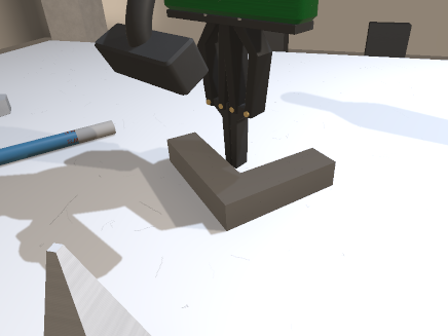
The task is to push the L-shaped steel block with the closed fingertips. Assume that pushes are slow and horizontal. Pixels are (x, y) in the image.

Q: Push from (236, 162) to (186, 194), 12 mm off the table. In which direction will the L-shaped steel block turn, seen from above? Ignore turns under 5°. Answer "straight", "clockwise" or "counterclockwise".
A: counterclockwise
